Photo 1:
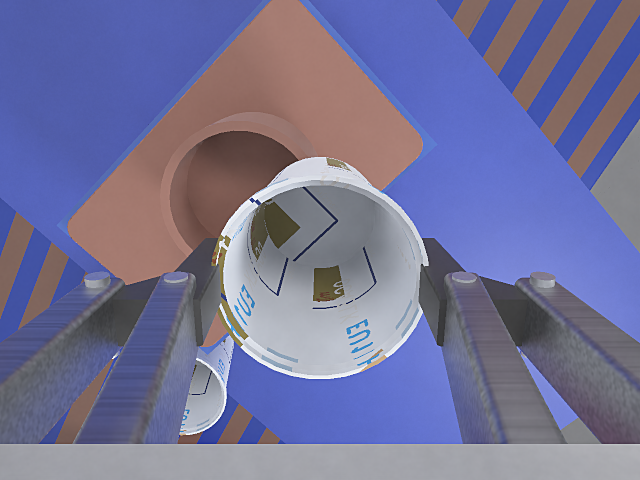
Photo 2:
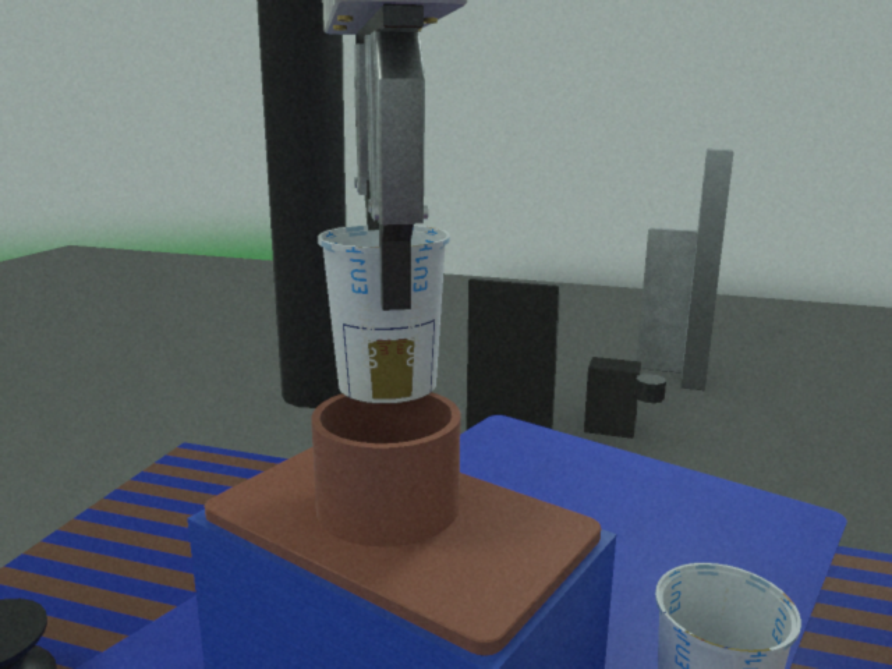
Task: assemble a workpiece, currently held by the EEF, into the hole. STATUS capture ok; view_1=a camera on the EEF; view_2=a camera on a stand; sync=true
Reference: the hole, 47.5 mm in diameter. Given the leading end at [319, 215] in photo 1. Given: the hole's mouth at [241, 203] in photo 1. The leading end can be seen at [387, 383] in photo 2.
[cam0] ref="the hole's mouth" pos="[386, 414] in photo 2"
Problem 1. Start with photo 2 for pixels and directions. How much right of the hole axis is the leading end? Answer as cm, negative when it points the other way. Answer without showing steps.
0.08
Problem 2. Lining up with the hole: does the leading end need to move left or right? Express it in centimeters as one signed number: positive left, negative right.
0.08
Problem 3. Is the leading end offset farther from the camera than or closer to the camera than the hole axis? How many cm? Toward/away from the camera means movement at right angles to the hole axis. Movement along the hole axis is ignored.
Farther, 2.58 cm
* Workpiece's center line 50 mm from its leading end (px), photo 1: [319, 269]
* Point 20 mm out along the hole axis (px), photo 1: [232, 220]
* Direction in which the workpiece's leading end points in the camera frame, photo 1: [0.00, -0.30, 0.95]
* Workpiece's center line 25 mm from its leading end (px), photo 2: [386, 323]
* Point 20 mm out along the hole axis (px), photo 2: [385, 362]
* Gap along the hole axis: 0.16 cm
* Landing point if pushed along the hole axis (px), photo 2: [387, 387]
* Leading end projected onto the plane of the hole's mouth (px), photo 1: [319, 213]
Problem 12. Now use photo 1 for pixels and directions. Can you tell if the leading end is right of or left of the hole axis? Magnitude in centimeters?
Right, 2.55 cm
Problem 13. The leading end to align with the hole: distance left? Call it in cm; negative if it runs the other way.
2.55
